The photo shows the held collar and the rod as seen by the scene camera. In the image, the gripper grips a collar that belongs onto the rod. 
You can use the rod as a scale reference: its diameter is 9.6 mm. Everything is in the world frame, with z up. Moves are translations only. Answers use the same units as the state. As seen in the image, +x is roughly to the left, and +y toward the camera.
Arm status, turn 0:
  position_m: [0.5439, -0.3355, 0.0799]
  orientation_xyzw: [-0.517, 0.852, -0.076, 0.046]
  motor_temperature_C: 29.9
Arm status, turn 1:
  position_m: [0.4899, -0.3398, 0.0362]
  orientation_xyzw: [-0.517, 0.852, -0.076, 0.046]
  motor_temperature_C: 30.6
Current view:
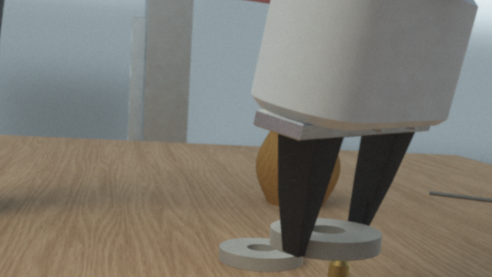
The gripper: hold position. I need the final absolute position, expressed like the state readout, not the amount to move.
[0.4899, -0.3398, 0.0362]

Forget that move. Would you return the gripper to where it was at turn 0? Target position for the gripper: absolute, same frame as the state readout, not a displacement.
[0.5439, -0.3355, 0.0799]
